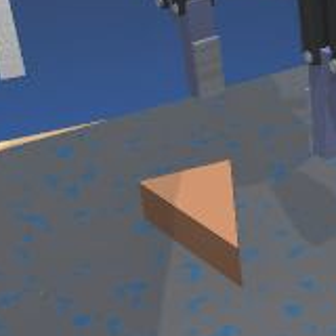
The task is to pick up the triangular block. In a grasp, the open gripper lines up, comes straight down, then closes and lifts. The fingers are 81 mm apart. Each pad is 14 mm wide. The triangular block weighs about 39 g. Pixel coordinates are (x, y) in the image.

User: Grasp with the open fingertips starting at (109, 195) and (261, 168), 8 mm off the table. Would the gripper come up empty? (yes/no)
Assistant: yes
